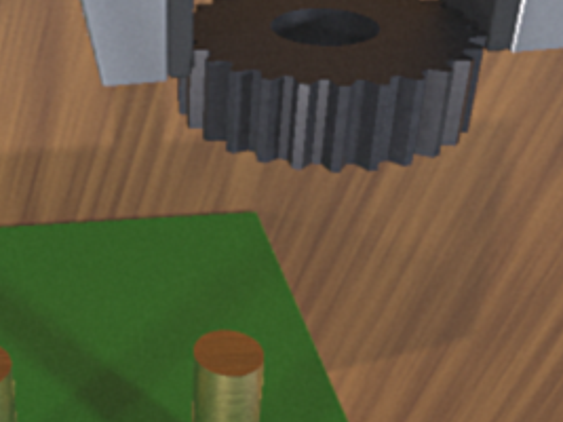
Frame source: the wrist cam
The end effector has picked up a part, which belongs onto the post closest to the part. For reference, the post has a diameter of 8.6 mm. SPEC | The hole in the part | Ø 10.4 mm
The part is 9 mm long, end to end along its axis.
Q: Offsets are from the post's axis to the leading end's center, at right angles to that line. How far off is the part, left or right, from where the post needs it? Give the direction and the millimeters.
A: 7.6 mm right
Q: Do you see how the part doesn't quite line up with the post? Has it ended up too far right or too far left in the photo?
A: It's ended up too far right.
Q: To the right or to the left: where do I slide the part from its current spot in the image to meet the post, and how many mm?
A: To the left, 7.6 mm
